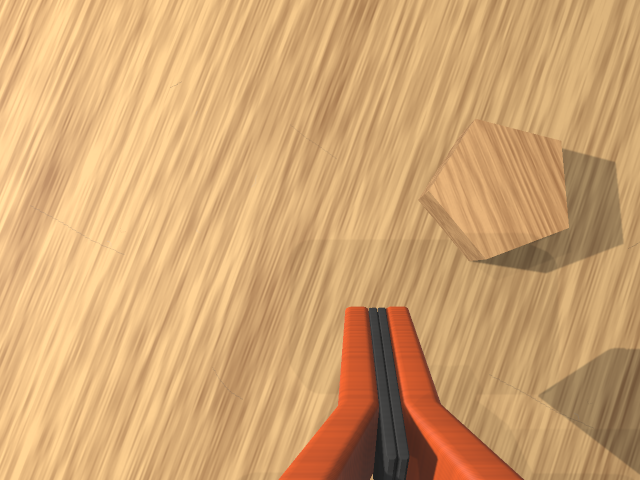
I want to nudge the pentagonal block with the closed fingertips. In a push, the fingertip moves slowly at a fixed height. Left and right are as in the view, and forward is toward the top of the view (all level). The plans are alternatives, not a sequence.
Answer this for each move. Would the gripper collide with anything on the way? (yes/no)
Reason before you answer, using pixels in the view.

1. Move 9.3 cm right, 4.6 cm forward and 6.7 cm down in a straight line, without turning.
Path of the gripper's tip: [374, 345] to [608, 192]
Height above the table: 4.8 cm to -1.9 cm
After 5.8 cm, a finger hits the pentagonal block at [491, 257].
Answer: yes

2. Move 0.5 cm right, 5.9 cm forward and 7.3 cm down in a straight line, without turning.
Path of the gripper's tip: [374, 345] to [367, 163]
Height above the table: 4.8 cm to -2.5 cm
After 5.4 cm, a finger hits the table at [384, 247].
Answer: yes
